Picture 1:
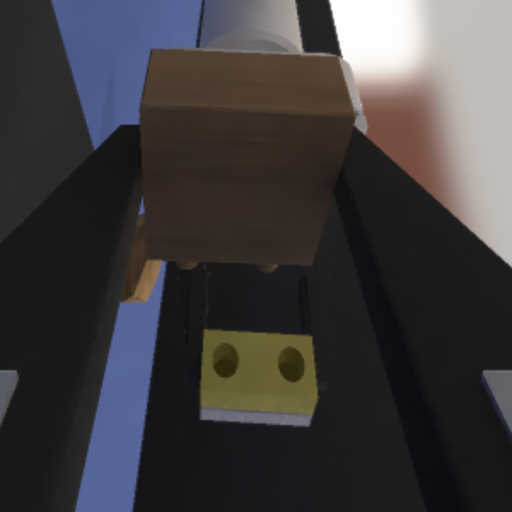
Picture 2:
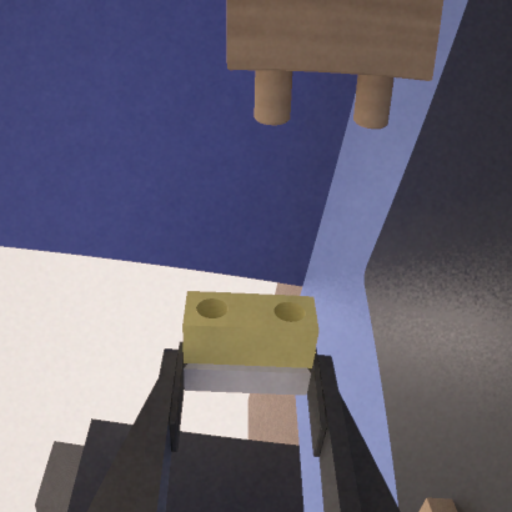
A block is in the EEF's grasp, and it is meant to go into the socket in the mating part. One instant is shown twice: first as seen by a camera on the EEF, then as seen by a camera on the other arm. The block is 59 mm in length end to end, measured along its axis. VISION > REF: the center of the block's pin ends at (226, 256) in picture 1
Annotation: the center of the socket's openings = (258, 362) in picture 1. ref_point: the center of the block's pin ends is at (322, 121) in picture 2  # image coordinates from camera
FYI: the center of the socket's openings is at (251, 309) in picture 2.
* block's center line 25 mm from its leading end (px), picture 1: (233, 194)
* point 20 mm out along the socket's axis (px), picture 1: (262, 330)
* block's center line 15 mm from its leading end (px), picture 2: (327, 45)
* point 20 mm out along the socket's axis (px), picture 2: (256, 238)
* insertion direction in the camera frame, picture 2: [-0.05, 0.72, 0.70]
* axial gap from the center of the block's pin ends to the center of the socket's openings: 48.8 mm
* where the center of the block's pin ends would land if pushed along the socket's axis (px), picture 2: (294, 320)
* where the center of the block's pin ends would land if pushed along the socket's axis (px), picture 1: (222, 345)
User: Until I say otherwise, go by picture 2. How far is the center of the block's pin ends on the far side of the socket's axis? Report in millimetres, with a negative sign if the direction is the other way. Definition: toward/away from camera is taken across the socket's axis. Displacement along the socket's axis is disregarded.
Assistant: -2.1
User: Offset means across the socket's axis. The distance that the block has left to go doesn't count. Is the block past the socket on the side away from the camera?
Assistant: No
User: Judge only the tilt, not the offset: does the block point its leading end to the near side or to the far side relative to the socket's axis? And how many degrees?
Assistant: 0 degrees
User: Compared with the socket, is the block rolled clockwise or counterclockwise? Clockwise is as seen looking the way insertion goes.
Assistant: counterclockwise
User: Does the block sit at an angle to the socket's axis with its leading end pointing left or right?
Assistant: right
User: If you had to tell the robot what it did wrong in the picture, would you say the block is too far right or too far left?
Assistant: I'd say it's too far right.
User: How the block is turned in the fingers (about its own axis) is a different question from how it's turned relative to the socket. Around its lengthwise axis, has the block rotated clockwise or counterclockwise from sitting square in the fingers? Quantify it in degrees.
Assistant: 0 degrees
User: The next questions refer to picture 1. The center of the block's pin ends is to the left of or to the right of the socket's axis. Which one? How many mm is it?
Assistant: left, 10.6 mm
